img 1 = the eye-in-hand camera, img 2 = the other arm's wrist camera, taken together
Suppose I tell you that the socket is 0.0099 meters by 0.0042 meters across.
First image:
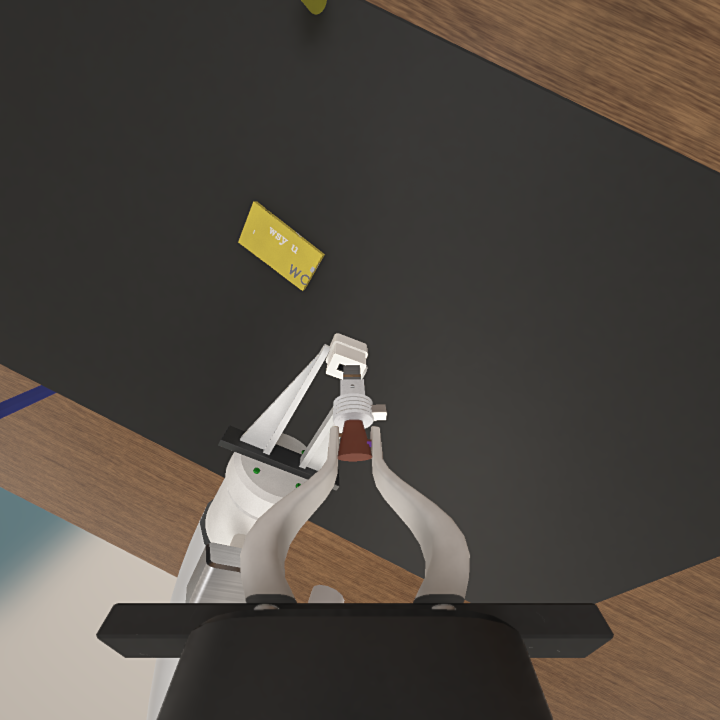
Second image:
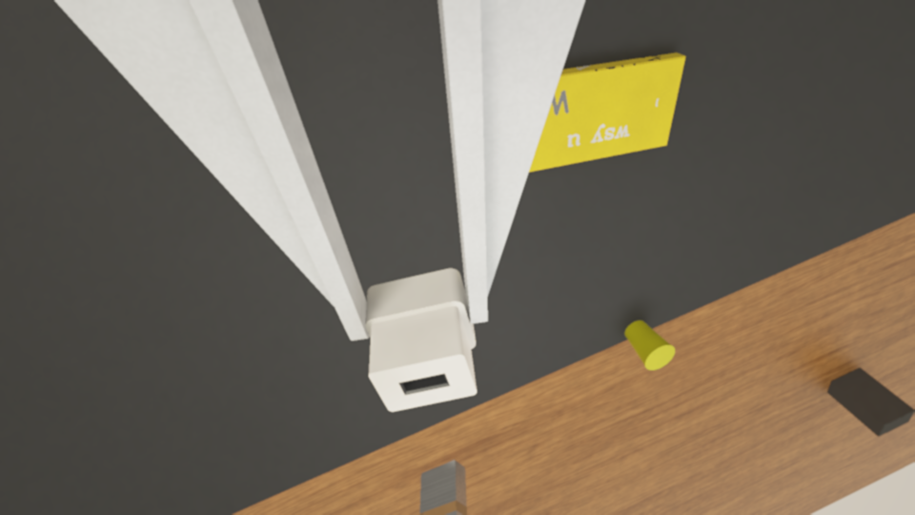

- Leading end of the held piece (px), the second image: (443, 469)
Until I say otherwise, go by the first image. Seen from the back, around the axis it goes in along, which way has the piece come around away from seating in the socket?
Counterclockwise
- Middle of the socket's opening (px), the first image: (345, 369)
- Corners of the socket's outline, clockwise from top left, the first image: (339, 364), (354, 369), (351, 374), (337, 369)
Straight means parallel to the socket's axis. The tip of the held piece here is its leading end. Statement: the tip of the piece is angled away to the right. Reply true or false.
false
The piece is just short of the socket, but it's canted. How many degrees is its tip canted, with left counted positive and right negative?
+2.0°
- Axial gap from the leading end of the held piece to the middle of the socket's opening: 15.2 mm
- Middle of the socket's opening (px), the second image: (424, 384)
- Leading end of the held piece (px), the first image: (351, 367)
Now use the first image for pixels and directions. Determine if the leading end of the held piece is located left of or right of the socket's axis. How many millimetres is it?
3.4 mm right
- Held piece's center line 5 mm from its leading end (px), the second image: (443, 491)
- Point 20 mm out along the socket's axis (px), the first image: (344, 387)
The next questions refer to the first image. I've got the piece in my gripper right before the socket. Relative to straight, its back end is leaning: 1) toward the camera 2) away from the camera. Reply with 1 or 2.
2
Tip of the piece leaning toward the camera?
Yes
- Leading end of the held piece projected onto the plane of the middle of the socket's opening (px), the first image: (351, 354)
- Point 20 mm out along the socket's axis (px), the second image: (428, 468)
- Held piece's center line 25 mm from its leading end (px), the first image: (352, 397)
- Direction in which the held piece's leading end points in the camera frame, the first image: [-0.03, -0.58, 0.81]
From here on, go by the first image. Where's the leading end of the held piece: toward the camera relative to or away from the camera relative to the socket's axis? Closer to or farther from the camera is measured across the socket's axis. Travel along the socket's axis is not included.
Toward
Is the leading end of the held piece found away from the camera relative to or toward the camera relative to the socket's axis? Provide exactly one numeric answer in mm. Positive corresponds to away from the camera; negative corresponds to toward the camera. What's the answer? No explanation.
-10.8
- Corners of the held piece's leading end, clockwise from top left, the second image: (422, 472), (454, 459), (464, 466), (431, 479)
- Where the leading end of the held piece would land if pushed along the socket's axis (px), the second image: (438, 409)
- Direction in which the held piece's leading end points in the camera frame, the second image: [-0.02, -0.63, 0.78]
